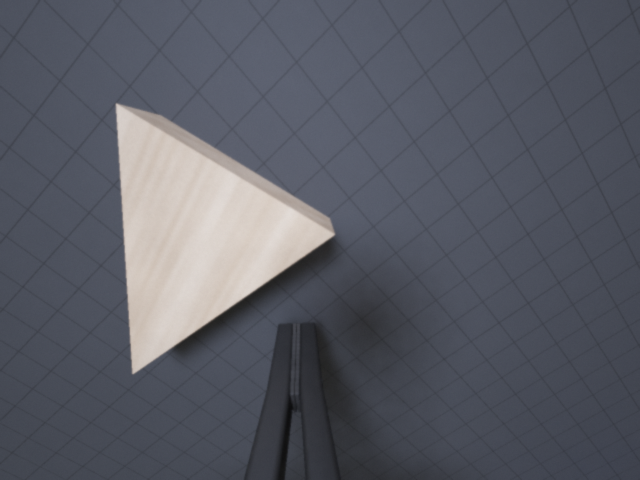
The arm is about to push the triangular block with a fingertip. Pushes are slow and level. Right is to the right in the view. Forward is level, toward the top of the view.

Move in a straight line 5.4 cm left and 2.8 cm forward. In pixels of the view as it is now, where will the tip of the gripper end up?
[162, 280]

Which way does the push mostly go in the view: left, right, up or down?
left

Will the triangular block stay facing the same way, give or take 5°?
No.
